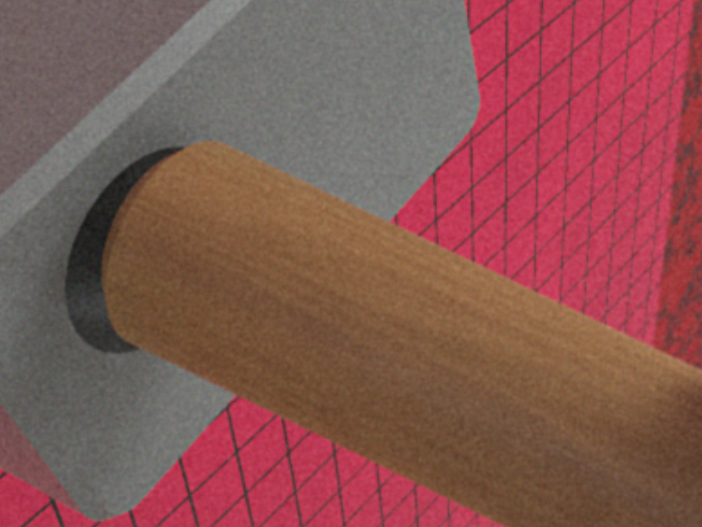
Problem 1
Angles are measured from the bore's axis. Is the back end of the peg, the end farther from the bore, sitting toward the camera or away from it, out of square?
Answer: Away from it

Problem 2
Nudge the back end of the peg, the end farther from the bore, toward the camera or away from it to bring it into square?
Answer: Toward the camera

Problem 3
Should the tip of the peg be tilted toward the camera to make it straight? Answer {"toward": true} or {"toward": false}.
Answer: {"toward": false}

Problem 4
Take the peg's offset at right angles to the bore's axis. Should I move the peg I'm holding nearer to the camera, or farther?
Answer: I should move it farther.

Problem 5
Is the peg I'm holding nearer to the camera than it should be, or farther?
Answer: It's nearer than it should be.

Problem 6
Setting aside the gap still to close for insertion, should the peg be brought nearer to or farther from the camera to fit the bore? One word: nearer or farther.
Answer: farther

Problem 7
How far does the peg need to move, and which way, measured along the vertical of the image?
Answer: 2 mm toward the bottom
